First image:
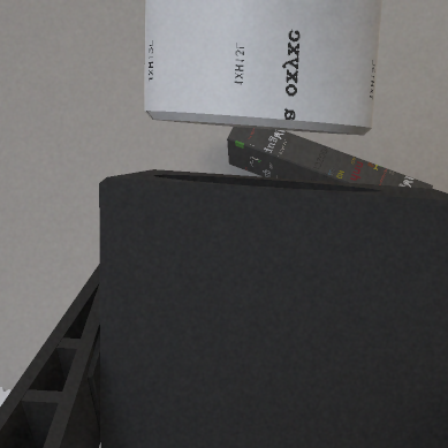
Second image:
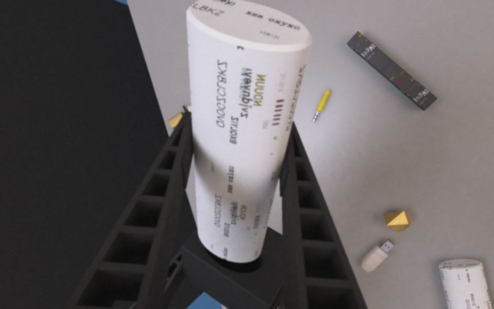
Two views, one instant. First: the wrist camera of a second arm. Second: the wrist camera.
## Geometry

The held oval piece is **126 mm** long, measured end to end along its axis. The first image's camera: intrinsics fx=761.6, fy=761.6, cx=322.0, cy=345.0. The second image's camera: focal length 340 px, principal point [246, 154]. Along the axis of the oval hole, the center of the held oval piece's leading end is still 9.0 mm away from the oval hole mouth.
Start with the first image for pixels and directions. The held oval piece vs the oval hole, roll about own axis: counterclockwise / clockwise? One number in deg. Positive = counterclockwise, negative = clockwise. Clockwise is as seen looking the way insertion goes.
6
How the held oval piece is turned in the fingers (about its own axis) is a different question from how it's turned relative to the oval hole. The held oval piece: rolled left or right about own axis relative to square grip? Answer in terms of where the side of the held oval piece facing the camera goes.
left
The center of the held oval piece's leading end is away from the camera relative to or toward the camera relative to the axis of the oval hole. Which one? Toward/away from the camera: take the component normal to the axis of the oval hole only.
toward
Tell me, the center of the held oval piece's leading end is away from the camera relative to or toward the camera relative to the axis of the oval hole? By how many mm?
toward, 1.2 mm
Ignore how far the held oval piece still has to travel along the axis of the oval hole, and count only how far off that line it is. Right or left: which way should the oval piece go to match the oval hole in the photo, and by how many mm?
Right, 1.8 mm
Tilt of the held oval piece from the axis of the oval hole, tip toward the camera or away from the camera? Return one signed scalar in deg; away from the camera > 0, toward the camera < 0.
0
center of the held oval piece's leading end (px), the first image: [260, 127]
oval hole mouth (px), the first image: [268, 183]
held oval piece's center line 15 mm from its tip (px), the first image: [264, 30]
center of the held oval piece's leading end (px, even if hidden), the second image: [229, 239]
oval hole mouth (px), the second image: [232, 247]
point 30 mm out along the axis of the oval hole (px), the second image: [235, 219]
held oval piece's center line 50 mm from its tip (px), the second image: [233, 184]
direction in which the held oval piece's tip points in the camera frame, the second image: [-0.08, 0.67, 0.74]
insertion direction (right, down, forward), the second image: [-0.08, 0.67, 0.74]
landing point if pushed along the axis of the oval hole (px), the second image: [228, 247]
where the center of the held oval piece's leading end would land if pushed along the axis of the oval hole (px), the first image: [257, 182]
